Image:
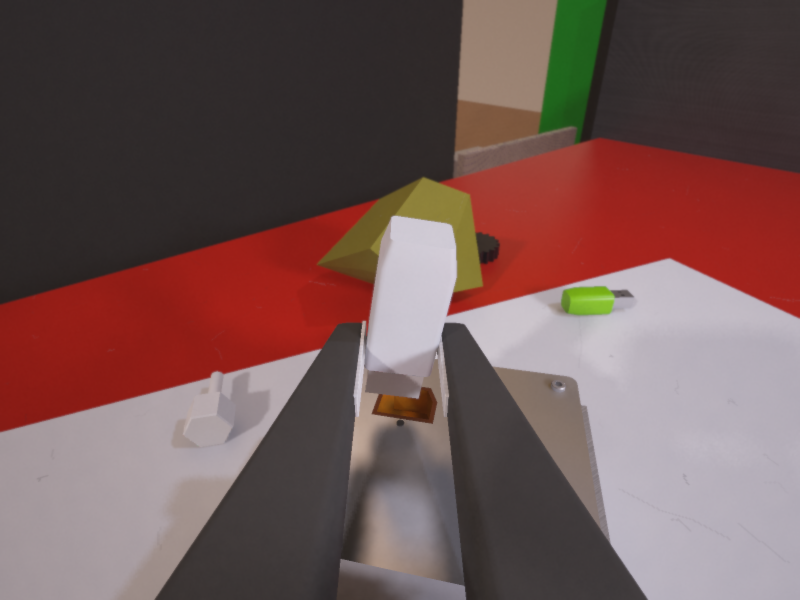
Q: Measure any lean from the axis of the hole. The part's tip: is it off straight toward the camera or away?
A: Away, by 3°.
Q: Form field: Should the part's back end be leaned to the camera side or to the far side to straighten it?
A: The back end should be leaned 3° to the far side.
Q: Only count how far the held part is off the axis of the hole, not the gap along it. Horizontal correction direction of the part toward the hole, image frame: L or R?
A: R
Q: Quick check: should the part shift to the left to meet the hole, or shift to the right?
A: It should shift to the right.
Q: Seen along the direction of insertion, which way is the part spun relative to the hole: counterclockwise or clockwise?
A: It's spun counterclockwise.
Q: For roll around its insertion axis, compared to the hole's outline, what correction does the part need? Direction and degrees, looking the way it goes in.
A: Clockwise 12°
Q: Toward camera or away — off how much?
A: 3.2 mm toward the camera.
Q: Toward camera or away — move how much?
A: 3.2 mm away from the camera.
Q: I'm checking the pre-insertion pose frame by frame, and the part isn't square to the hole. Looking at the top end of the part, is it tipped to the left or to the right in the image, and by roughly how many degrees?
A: To the right, about 9°
